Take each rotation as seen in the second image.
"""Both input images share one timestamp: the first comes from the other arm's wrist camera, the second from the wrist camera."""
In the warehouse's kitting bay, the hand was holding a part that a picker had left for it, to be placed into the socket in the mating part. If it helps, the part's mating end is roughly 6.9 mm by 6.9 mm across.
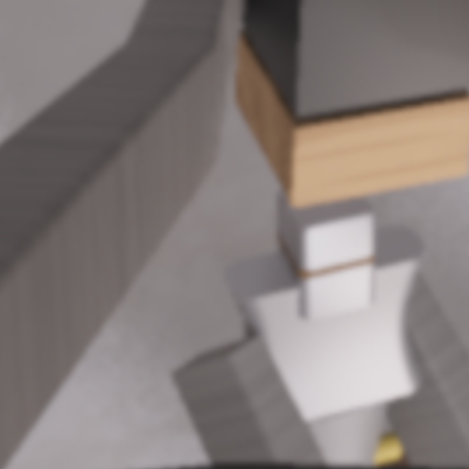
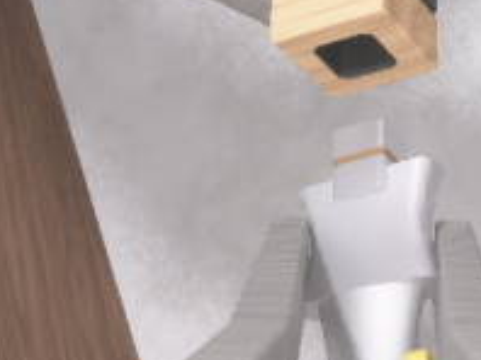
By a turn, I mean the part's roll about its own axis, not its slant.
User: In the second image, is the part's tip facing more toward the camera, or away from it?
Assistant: Away
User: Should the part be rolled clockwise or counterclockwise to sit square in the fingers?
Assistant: Clockwise
